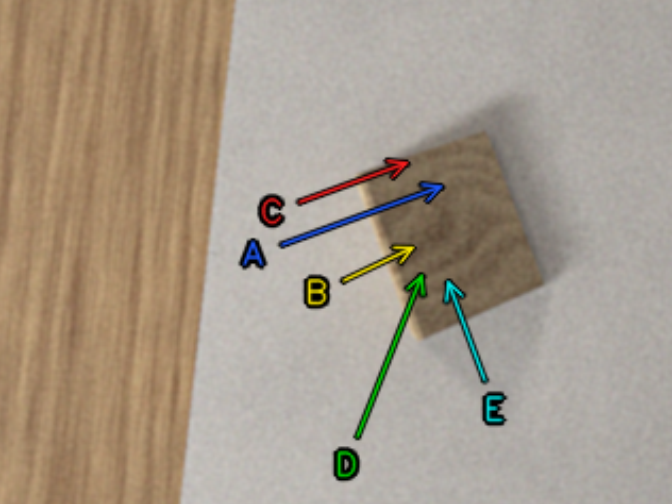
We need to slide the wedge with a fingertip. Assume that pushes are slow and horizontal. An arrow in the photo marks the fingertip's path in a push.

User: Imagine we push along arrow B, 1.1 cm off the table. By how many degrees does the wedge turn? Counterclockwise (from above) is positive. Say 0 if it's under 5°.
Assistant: 0
